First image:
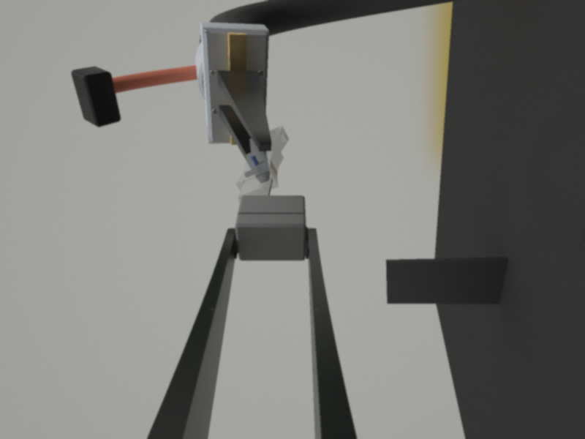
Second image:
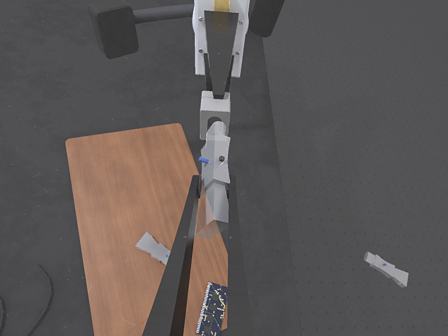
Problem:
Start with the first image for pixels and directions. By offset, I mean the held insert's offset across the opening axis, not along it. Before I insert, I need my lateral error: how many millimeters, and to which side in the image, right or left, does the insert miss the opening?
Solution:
11.3 mm, left
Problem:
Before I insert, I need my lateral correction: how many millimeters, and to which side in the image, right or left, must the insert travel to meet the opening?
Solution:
11.3 mm, right
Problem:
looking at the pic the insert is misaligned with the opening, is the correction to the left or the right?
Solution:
to the right
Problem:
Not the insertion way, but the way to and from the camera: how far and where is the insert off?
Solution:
2.5 mm too far from the camera
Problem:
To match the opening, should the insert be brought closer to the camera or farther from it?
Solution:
Closer
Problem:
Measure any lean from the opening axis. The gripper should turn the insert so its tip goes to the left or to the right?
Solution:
So the tip goes to the right.
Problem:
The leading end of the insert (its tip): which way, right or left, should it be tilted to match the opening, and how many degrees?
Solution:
Right, 4°
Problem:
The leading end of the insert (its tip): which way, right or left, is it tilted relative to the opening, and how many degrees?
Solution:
Left, 4°
